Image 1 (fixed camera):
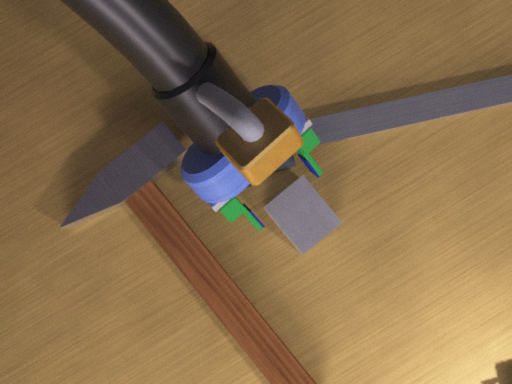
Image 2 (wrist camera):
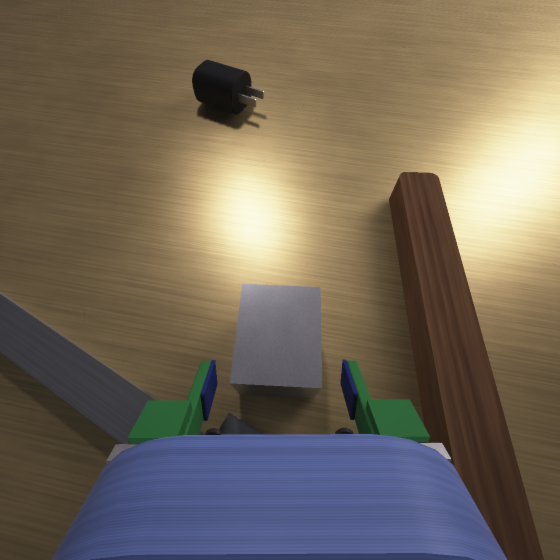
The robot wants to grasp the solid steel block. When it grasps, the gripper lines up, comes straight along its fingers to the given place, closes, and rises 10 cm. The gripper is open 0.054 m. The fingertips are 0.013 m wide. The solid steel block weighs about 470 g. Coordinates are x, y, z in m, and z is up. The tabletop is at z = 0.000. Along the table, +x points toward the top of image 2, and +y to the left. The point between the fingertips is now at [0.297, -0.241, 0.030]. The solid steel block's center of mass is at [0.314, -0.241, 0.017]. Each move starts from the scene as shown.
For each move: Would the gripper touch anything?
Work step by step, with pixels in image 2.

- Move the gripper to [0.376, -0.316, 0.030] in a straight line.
Path of the gripper's tip: [279, 371] to [412, 226]
Height above the table: 0.030 m to 0.030 m
After 0.010 m, a finger hits the solid steel block at [230, 384].
Answer: Yes

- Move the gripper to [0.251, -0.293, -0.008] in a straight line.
Path of the gripper's tip: [279, 371] to [387, 487]
Height above the table: 0.030 m to -0.008 m
After 0.010 m, a finger hits the solid steel block at [232, 386].
Answer: Yes
